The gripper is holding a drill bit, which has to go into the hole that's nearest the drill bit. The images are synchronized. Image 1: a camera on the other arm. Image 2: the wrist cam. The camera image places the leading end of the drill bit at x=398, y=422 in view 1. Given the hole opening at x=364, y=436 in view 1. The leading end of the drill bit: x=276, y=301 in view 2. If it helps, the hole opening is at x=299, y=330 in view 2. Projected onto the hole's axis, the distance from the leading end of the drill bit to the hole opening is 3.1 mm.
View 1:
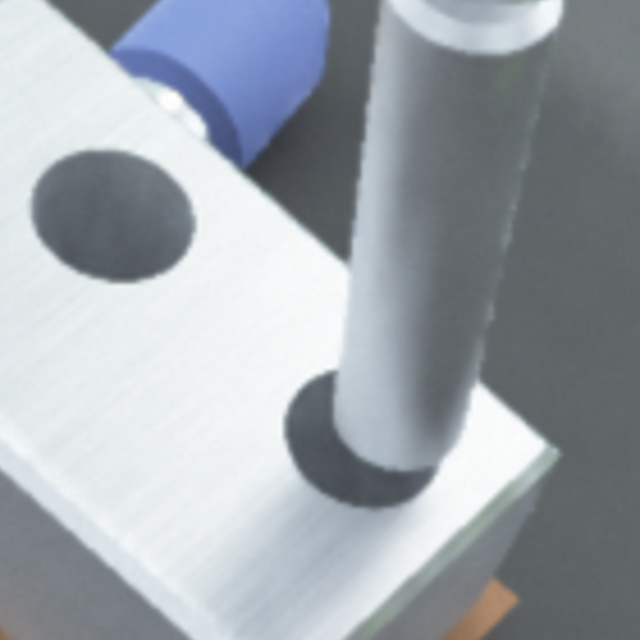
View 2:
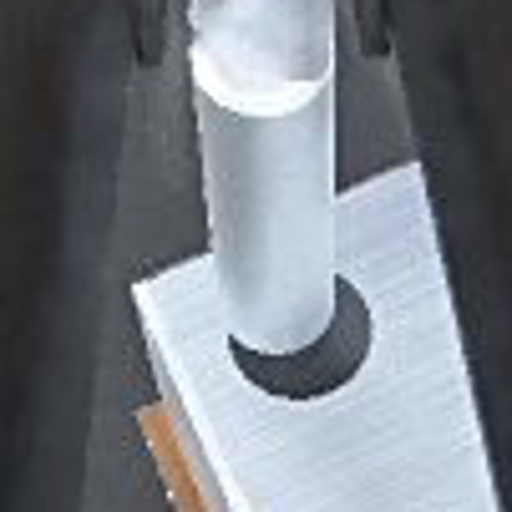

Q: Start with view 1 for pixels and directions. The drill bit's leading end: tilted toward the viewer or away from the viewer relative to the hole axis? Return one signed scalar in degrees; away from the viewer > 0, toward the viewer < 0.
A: -1.8
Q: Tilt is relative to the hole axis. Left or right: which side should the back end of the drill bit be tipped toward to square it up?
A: Right
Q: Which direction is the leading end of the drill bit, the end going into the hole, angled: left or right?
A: right
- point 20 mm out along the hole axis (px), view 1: x=419, y=289
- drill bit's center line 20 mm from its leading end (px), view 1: x=428, y=251
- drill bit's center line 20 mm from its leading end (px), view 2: x=270, y=197
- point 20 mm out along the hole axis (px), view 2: x=278, y=206
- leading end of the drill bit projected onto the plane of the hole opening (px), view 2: x=279, y=319
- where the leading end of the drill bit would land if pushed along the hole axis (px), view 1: x=390, y=442
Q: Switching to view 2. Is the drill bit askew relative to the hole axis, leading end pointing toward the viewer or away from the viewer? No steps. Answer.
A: away
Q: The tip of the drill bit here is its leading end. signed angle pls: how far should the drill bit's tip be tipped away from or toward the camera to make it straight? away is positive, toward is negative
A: -6.4°
